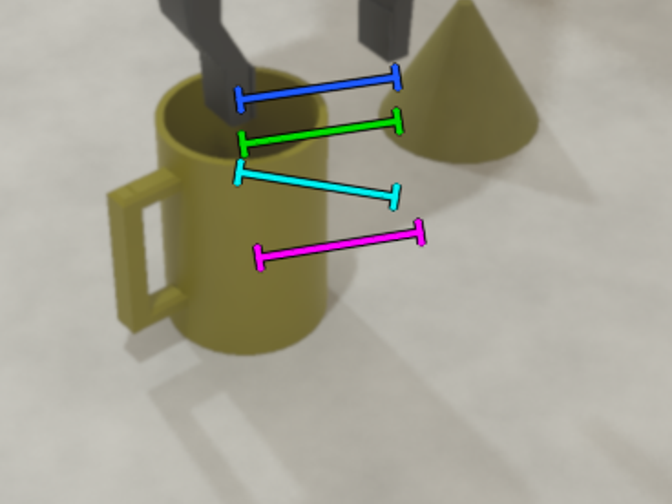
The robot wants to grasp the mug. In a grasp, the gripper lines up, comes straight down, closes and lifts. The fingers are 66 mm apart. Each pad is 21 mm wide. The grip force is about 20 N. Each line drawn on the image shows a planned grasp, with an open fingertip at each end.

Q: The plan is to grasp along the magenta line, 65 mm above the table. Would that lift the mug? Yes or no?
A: No
